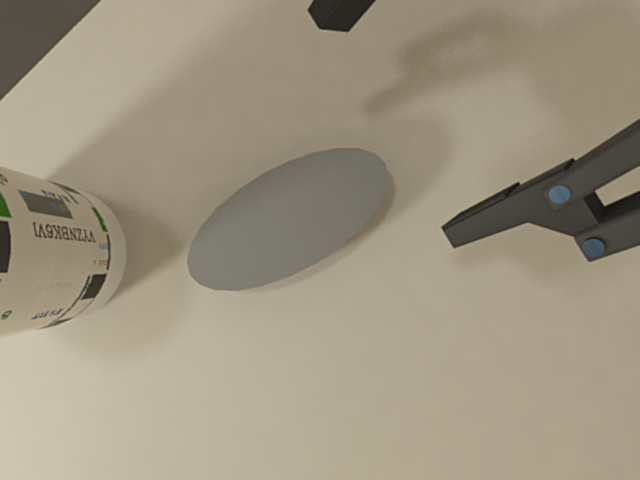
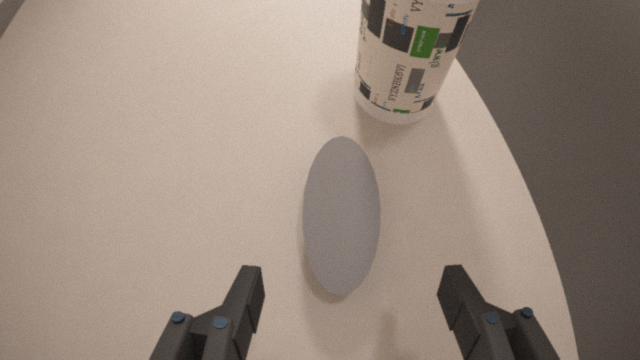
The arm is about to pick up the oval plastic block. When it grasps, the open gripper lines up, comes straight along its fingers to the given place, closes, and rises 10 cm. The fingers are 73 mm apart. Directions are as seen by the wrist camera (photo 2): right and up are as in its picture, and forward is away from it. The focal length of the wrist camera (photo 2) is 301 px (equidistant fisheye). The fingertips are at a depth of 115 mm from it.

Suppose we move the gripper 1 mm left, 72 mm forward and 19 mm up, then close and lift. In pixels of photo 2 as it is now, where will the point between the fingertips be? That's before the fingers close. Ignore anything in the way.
(339, 215)

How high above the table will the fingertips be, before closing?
10 mm

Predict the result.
It's held firmly, and lifts cleanly.

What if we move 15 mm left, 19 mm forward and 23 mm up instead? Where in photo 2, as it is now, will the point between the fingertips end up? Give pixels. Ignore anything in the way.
(316, 220)

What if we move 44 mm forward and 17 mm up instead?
(345, 225)
